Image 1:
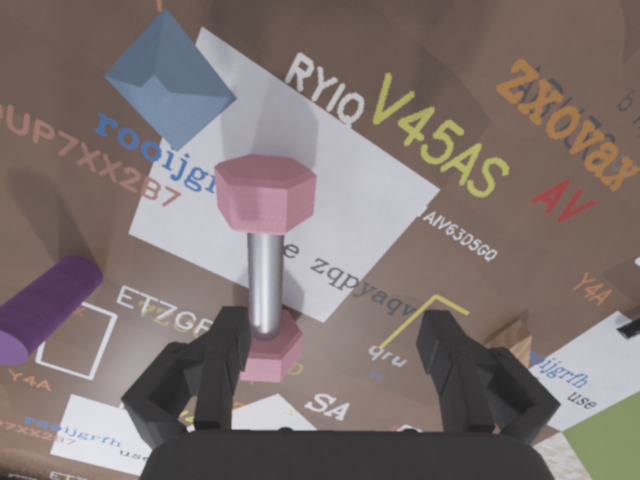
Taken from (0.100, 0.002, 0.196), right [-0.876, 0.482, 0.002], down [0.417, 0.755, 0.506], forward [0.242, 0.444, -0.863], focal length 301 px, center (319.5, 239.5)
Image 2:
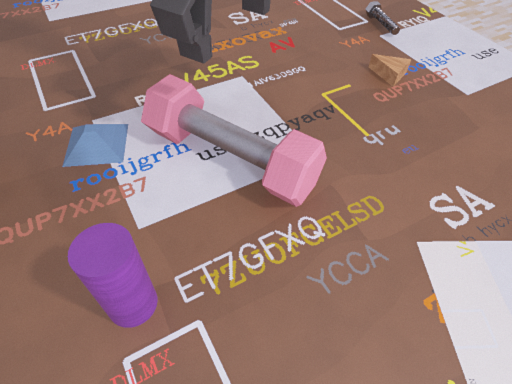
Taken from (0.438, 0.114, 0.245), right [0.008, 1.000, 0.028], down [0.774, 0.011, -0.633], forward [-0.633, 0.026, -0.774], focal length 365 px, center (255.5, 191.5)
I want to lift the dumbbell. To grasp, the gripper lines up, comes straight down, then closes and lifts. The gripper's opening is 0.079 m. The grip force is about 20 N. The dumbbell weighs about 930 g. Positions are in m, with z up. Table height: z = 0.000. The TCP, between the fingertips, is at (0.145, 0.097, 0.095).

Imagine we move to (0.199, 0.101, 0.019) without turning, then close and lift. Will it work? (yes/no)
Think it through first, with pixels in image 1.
Open fingertips: (213, 274) and (321, 277)
Their height above the table: 0.019 m
Way in: clear.
The fingers overlap it by 0.019 m from their tips.
Width at the pads: 0.025 m
Once gripped, the pads press on it head-on.
Weight: about 930 g
Center of mass: (265, 279), 0.002 m horizontally from the middle of where it's gripped
The pads can hold that.
Answer: yes
